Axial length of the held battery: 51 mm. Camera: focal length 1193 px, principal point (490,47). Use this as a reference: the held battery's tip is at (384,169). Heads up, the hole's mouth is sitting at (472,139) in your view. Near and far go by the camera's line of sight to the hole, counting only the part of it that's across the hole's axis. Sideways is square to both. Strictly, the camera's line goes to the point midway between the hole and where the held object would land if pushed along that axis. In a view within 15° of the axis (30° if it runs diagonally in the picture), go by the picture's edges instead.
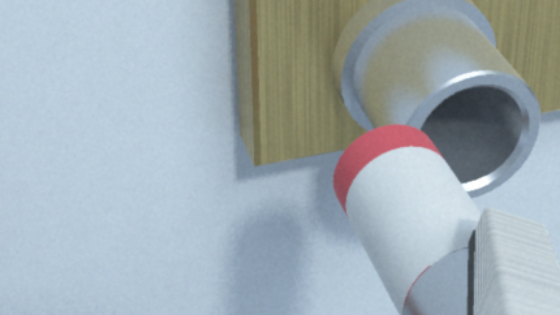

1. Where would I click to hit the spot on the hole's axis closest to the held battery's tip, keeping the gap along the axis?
(506,185)
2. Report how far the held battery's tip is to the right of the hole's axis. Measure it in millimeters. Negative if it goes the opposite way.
-12.4
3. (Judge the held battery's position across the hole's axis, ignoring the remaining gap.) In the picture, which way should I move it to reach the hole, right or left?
right
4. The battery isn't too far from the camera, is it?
No, it isn't.
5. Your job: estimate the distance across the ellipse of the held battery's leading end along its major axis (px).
110 px
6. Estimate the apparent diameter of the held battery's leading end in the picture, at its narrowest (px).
83 px
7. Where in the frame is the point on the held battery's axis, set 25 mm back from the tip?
(457,289)
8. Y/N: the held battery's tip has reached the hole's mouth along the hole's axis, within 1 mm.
No
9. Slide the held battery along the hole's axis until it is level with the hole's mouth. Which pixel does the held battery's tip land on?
(355,121)
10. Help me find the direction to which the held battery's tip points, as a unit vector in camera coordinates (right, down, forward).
[-0.40, -0.47, 0.78]
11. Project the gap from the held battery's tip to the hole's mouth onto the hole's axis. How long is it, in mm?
12.0 mm
